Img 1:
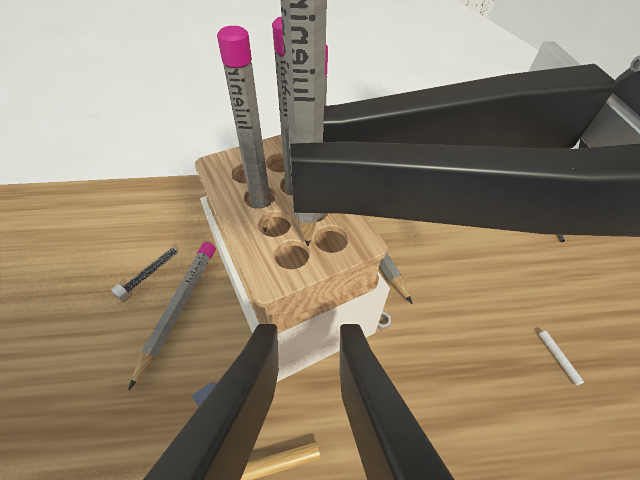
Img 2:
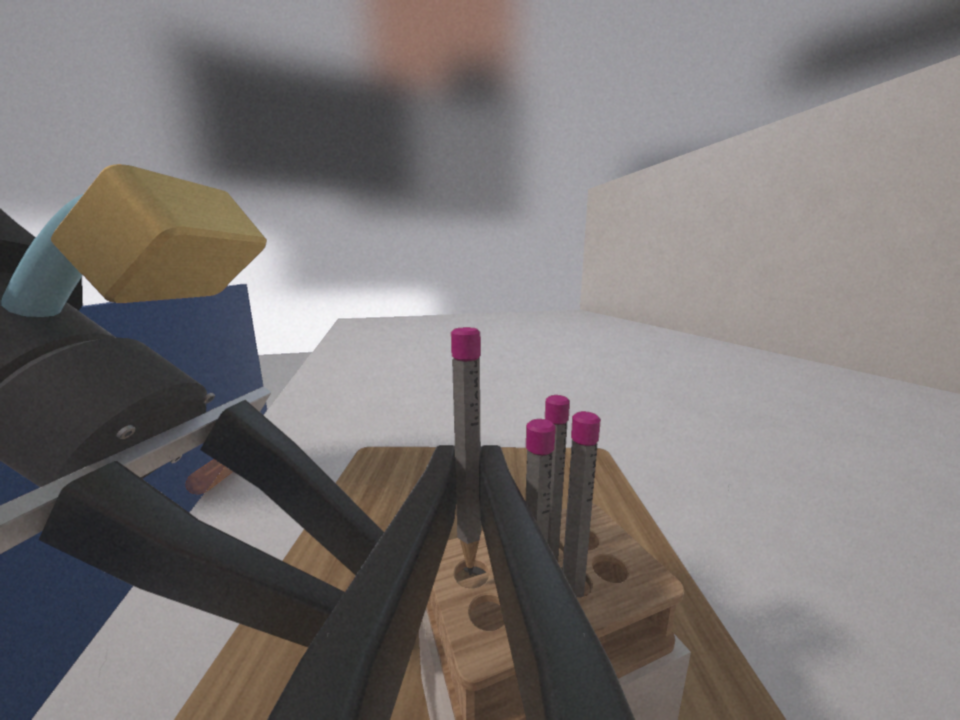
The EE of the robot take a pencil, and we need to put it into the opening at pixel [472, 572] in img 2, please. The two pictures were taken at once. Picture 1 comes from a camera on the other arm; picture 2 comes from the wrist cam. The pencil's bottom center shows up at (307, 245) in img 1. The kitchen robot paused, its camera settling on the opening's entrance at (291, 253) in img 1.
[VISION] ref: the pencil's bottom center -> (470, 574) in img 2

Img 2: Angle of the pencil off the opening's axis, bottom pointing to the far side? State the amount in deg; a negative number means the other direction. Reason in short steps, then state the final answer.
If it were straight, the pencil would be seen about 45° from end-on
It's seen about 45° from end-on
Its top leans 45 - 45 = 0°
Answer: 0

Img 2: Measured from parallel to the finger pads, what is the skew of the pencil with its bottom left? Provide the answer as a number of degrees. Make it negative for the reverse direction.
-1

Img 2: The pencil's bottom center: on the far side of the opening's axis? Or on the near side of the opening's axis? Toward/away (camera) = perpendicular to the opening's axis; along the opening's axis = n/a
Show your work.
Img 2: bottom at (470, 574), opening at (472, 572)
Img 1: bottom at (307, 245), opening at (291, 253)
Let g be the gap along the axis, d the offset away from img 2's camera, and s the offset to the right in img 2
s ≈ -0.6 mm
In img 2 it looks -0.7 mm out along the axis: 0.7 g + 0.71 d = -0.7
In img 1 it looks 6.7 mm across the axis (right is positive): -1.0 d - 0.02 s = 6.7
Solving: g = 5.8 mm, d = -6.7 mm
Answer: near side

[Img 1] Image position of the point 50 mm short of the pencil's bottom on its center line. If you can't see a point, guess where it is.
(306, 143)

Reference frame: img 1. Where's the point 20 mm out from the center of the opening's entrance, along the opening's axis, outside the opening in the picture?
(289, 222)

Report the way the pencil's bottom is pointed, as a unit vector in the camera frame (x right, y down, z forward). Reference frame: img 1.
[-0.02, 0.61, 0.79]

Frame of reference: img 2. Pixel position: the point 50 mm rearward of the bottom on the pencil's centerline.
(468, 462)

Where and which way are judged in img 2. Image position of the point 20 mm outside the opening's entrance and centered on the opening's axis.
(471, 532)

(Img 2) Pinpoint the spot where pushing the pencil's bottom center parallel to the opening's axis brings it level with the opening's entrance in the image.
(470, 586)

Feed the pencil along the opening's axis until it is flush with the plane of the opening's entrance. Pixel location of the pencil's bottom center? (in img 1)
(307, 253)
